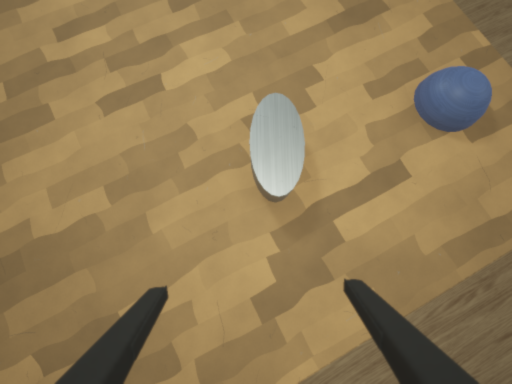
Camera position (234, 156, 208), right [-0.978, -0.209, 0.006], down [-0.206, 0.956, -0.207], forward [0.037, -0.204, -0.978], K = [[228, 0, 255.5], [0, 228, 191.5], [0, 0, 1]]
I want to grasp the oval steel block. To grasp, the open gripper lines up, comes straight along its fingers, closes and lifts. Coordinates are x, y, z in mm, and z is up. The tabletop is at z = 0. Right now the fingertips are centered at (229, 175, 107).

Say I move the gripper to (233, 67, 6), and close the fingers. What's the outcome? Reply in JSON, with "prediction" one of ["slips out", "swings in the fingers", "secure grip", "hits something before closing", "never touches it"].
{"prediction": "secure grip"}

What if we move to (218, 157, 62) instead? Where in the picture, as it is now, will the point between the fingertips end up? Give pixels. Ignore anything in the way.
(278, 247)

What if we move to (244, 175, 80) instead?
(228, 271)

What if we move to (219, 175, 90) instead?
(275, 285)

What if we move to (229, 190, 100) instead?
(248, 322)

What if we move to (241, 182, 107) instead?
(225, 300)

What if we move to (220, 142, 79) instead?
(284, 219)

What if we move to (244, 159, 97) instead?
(231, 241)
